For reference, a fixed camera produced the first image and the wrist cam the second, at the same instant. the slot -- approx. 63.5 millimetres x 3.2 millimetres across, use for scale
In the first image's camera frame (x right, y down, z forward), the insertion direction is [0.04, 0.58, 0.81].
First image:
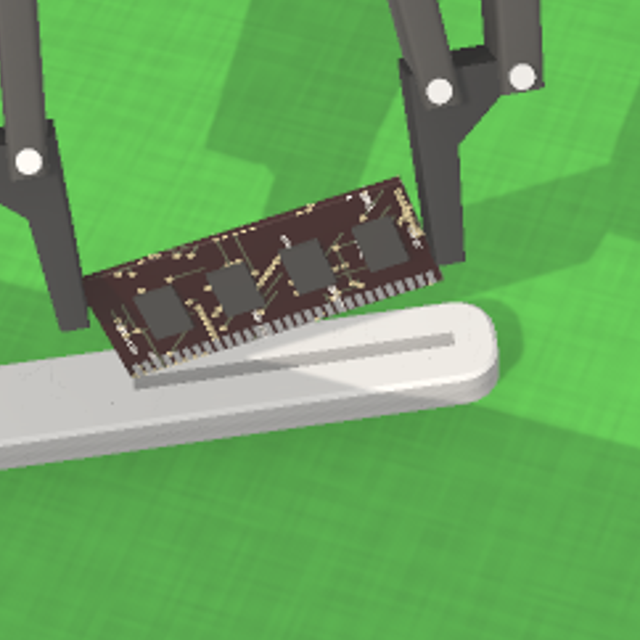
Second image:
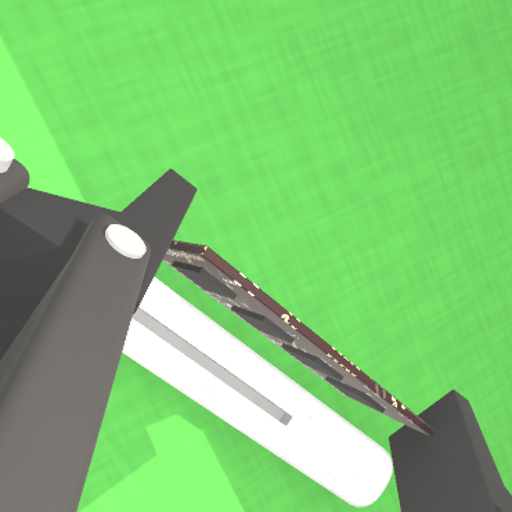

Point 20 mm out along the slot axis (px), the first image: (285, 299)
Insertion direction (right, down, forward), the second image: [-0.40, -0.08, 0.91]
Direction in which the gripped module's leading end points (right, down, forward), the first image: [0.25, 0.55, 0.80]
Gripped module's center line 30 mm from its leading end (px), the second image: (339, 359)
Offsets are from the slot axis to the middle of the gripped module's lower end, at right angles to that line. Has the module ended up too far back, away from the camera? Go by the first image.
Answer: No
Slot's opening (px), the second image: (198, 356)
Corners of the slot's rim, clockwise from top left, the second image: (94, 274), (292, 416), (286, 426), (85, 285)
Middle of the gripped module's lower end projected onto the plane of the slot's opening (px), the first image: (298, 408)
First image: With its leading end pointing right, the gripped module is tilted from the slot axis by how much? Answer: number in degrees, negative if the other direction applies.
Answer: +12
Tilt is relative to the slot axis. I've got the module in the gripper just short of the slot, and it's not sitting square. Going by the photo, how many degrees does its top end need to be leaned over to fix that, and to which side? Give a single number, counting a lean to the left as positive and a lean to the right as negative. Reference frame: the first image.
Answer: -12°
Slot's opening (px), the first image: (294, 361)
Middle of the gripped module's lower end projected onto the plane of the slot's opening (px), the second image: (225, 321)
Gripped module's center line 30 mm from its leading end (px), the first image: (238, 231)
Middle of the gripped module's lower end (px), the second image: (258, 326)
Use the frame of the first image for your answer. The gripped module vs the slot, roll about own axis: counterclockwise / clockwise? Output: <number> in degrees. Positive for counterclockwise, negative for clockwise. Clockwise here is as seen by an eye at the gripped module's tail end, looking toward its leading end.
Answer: +3
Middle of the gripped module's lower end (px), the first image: (286, 327)
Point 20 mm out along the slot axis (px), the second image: (218, 365)
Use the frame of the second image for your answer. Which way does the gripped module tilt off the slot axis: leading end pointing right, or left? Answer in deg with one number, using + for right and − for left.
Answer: -9
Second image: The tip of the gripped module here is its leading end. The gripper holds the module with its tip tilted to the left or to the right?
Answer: The tip is tilted to the left.
